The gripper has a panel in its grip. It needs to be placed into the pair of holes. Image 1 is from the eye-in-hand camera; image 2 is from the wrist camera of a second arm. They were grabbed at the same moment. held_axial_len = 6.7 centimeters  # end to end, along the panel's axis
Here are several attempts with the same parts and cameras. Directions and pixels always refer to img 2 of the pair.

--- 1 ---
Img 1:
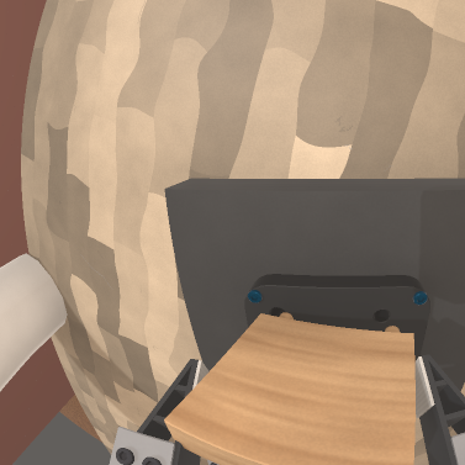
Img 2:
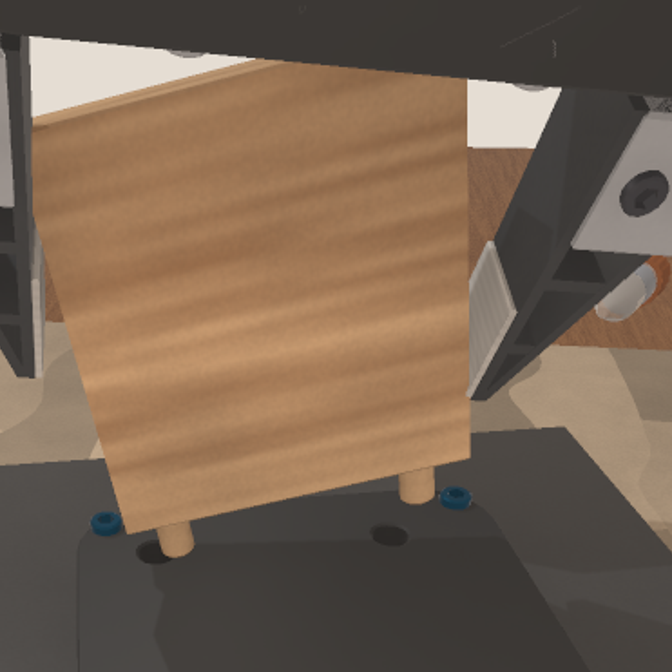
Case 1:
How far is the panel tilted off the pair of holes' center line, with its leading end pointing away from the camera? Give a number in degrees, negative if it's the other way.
-2
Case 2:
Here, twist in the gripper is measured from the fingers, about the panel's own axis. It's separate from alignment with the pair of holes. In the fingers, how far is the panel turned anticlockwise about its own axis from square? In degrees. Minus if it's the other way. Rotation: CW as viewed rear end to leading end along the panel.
-1
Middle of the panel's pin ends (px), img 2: [296, 524]
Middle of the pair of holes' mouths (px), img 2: [274, 542]

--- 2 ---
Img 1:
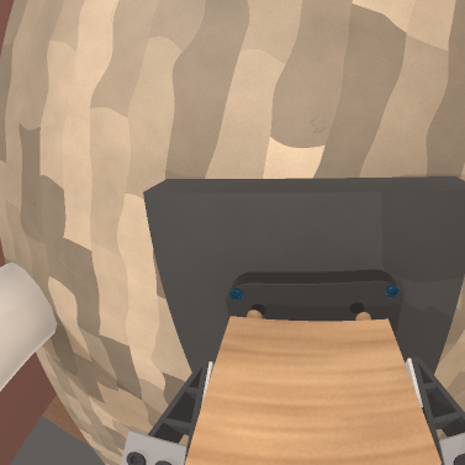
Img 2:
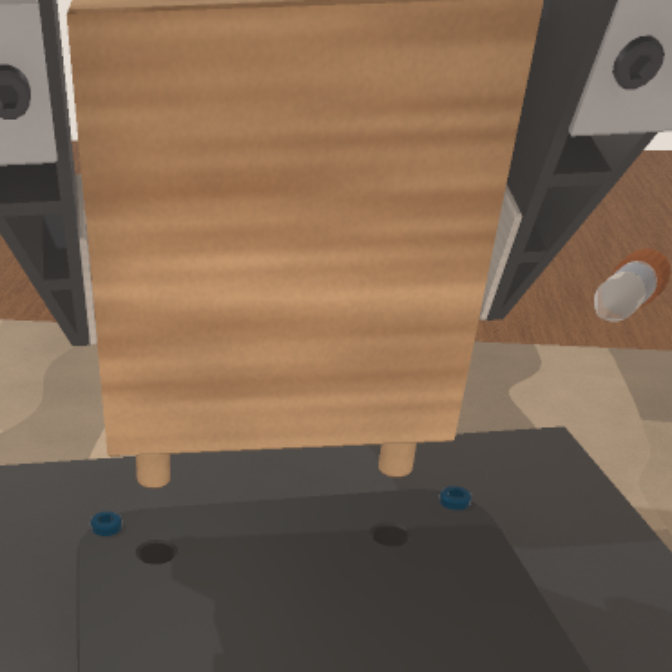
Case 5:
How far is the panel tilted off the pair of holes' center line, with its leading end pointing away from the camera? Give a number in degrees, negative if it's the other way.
0
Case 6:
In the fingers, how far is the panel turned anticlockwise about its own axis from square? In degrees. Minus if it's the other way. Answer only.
-3
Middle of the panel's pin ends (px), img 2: [274, 476]
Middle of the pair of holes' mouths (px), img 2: [274, 542]

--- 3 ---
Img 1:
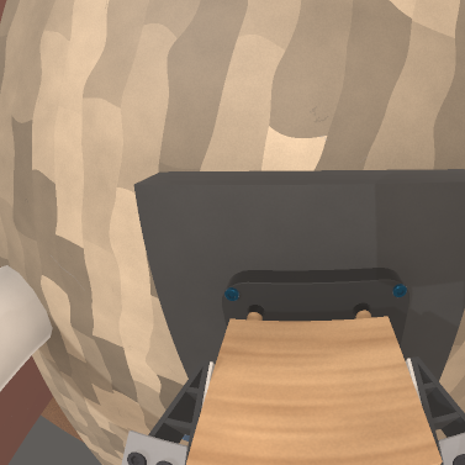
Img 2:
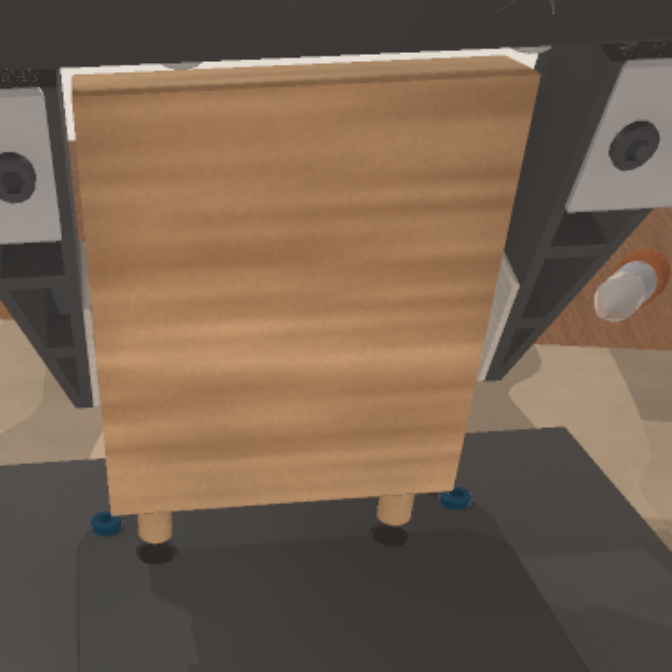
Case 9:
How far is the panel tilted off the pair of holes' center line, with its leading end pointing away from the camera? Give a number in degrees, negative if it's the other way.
0
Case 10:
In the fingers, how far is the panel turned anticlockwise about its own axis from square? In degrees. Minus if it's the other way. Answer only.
0
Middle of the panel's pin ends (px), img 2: [275, 527]
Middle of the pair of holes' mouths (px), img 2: [274, 542]

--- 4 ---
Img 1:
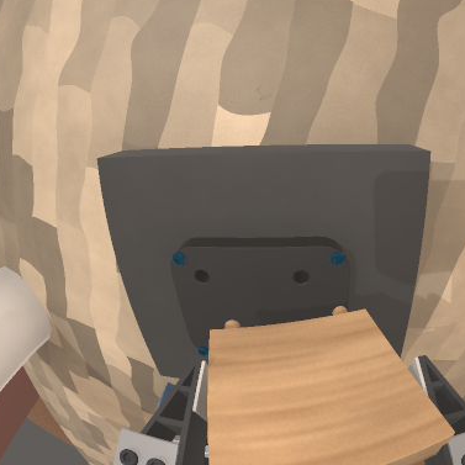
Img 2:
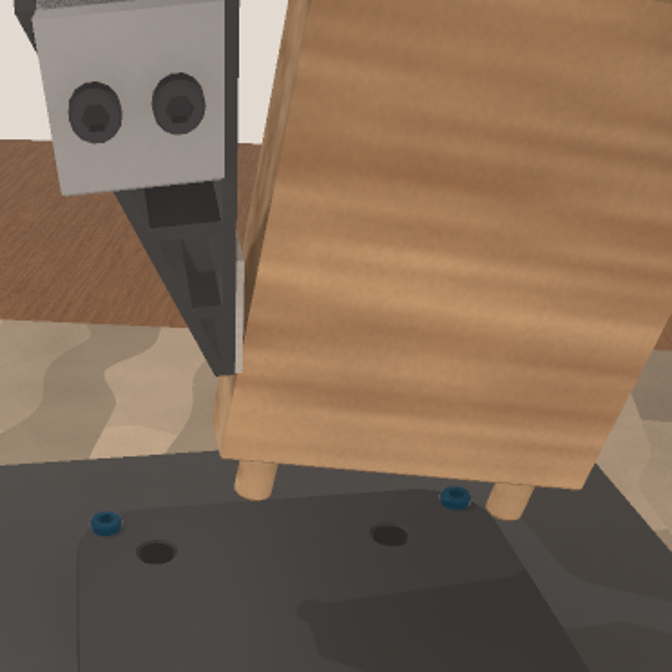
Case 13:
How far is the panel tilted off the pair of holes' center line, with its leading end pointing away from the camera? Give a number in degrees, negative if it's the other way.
-3
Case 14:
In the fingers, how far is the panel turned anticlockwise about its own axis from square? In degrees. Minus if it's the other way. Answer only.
0
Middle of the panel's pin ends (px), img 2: [380, 503]
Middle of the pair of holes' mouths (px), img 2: [274, 542]

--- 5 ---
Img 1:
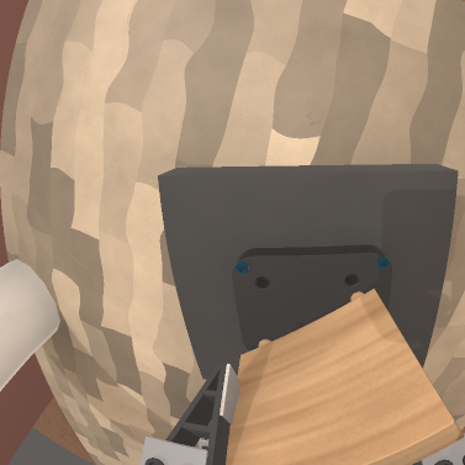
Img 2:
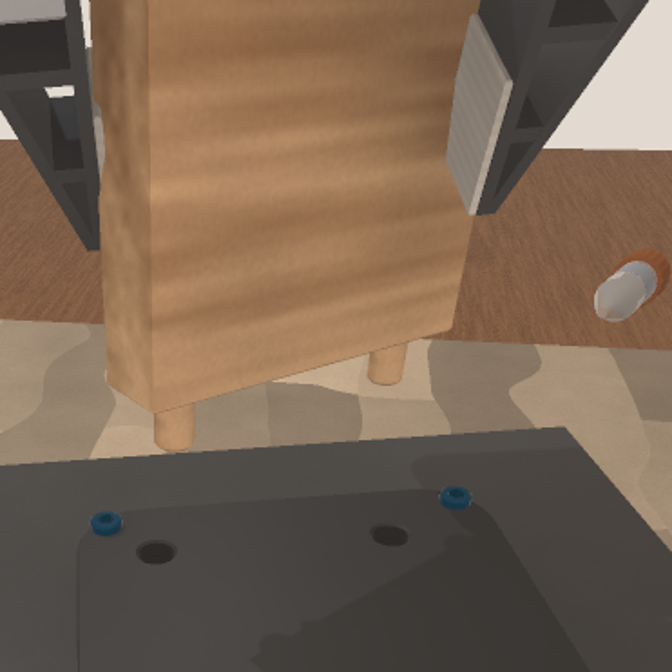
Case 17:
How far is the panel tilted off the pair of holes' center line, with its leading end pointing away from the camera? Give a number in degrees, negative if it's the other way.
-3
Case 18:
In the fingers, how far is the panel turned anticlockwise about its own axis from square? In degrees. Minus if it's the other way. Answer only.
30
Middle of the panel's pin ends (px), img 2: [286, 410]
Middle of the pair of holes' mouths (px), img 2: [274, 542]
